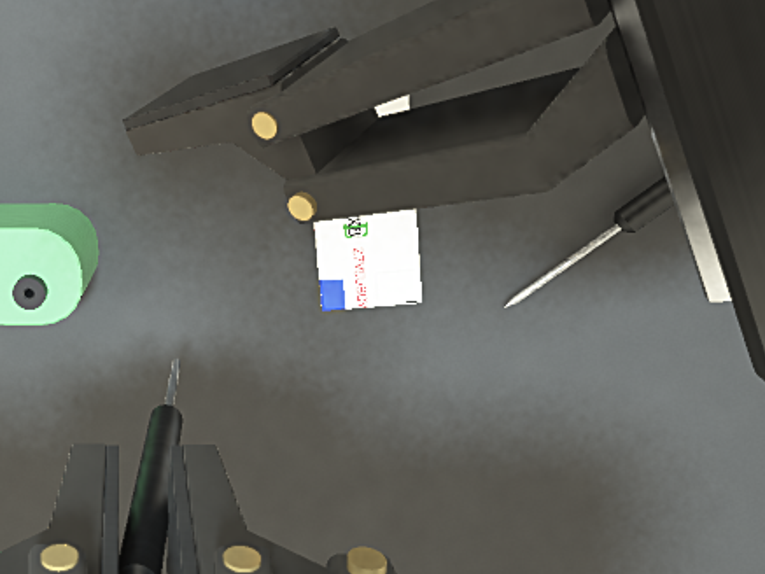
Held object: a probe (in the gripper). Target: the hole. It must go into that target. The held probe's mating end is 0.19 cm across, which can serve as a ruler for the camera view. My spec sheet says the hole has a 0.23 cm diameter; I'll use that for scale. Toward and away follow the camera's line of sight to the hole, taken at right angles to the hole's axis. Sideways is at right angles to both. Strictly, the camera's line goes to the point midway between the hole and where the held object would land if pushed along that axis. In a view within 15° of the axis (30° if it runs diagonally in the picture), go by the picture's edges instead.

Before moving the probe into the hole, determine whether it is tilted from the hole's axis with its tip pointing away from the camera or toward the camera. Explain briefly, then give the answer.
If it were straight, the probe would be seen about 24° from end-on
It's seen about 22° from end-on
Its back end leans 24 - 22 = 2° toward the camera, so its tip points away from the camera
=> away

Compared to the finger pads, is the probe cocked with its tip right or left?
right
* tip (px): (177, 358)
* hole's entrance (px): (28, 294)
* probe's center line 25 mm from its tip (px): (169, 402)
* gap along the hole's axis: 1.1 mm
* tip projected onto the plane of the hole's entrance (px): (177, 356)
